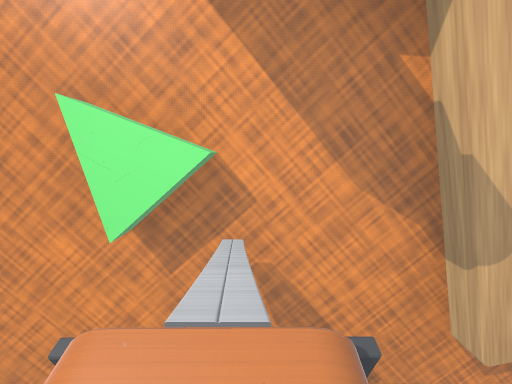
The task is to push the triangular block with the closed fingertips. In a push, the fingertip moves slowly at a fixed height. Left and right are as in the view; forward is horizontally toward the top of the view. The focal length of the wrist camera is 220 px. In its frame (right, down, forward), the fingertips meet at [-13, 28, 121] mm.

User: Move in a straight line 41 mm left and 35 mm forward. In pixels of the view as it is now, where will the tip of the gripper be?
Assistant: [151, 179]

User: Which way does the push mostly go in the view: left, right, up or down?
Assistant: left

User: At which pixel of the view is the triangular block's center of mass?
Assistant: [136, 164]

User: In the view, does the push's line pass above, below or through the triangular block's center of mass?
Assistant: Through it

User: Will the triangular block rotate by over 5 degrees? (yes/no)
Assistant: no
